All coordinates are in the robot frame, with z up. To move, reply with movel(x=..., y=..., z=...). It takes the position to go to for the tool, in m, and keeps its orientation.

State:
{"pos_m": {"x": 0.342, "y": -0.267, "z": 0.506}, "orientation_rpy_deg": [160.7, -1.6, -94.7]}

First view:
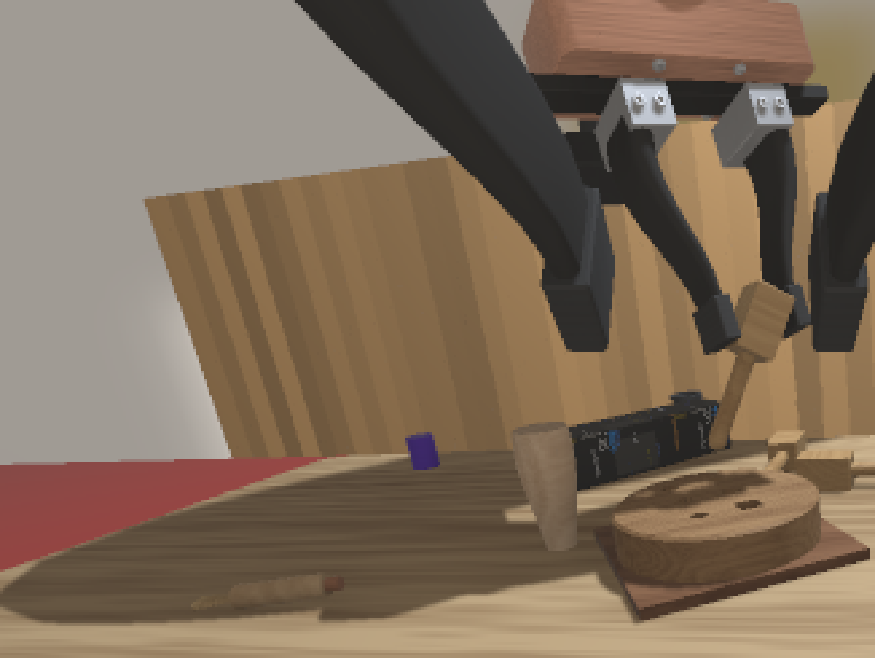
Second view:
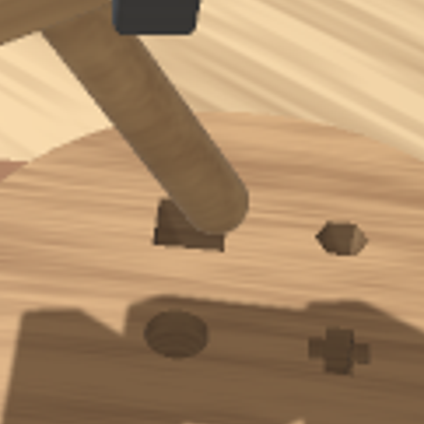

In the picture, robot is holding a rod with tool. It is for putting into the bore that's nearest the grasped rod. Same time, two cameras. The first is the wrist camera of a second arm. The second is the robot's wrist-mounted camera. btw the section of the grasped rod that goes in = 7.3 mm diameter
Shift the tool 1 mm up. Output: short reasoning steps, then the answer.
Now at {"x": 0.342, "y": -0.267, "z": 0.506}
Move by {"x": 0.000, "y": 0.000, "z": 0.001}
x: 0.342 + 0.000 = 0.342
y: -0.267 + 0.000 = -0.267
z: 0.506 + 0.001 = 0.507
=> movel(x=0.342, y=-0.267, z=0.507)
